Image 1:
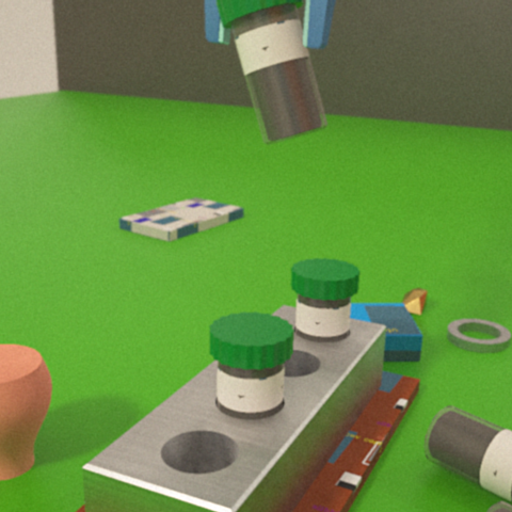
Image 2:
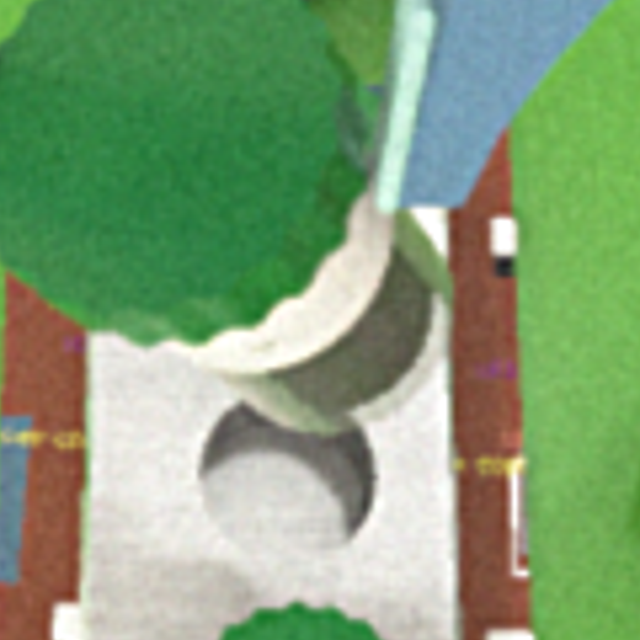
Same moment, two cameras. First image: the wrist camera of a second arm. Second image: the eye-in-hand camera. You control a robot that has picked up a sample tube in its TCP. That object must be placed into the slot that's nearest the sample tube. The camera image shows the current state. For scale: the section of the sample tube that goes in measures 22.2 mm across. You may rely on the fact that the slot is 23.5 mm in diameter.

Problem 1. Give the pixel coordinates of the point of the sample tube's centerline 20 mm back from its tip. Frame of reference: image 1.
(280, 77)
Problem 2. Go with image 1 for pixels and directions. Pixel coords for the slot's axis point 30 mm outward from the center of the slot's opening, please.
(292, 288)
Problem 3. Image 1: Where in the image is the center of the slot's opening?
(289, 362)
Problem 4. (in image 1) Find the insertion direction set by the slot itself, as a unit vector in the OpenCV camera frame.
[-0.04, 0.94, 0.34]
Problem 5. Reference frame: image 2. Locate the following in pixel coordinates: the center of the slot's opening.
(288, 474)
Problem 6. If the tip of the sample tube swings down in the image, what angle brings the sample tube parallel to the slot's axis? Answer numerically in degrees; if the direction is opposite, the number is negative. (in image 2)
-1
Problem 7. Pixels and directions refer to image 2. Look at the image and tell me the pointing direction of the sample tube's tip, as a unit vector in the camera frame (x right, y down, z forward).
[0.34, 0.33, 0.88]
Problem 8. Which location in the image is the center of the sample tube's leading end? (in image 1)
(296, 136)
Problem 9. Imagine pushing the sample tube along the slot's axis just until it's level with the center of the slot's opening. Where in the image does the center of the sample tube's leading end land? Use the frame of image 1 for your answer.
(287, 364)
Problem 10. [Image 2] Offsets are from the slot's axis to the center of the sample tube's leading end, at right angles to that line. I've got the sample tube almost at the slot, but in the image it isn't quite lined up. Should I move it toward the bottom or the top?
top
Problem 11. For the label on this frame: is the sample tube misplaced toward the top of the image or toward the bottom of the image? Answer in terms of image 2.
Bottom
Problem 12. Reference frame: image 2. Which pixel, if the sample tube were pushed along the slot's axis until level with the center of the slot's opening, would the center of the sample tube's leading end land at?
(286, 489)
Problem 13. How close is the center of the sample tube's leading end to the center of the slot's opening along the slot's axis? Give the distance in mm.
85.3 mm
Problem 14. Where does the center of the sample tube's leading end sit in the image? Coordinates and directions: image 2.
(336, 315)
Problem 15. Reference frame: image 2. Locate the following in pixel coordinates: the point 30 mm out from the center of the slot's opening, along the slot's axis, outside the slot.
(301, 425)
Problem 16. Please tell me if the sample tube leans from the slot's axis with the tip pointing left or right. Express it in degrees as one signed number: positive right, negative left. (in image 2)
+20
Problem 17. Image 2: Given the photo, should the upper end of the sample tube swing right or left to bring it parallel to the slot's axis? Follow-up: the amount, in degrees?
20 degrees right
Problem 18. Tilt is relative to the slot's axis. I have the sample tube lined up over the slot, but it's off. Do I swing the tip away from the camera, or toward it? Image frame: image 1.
Away from the camera.
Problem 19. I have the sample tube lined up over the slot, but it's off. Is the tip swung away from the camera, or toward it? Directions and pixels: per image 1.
Toward the camera.
